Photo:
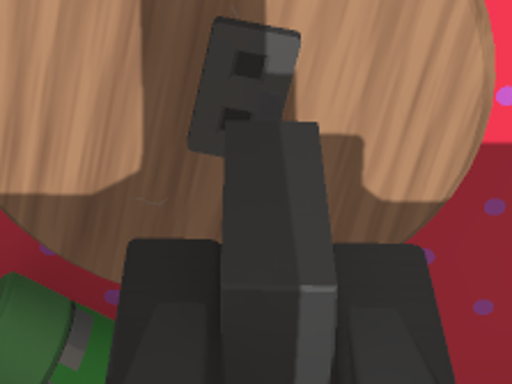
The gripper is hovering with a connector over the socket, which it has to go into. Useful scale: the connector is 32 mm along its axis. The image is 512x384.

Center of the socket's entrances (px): (242, 96)
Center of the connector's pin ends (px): (268, 131)
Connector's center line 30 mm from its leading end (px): (277, 351)
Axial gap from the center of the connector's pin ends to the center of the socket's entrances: 8.4 mm
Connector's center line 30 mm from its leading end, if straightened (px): (277, 351)
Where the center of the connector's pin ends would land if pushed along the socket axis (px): (267, 89)
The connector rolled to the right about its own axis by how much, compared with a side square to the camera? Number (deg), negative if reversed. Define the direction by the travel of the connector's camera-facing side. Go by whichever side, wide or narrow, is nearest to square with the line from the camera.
2
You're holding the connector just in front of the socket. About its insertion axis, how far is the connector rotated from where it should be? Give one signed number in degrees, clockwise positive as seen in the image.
-12°
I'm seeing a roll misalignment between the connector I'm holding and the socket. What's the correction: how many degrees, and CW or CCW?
12° CW
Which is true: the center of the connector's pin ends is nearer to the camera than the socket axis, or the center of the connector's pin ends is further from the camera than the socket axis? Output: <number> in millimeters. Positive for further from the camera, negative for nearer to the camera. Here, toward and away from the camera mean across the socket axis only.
-1.0
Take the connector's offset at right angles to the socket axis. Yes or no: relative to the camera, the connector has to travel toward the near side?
No
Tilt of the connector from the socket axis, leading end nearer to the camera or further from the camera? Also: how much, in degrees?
0°
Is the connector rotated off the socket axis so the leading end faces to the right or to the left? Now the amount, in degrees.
0°
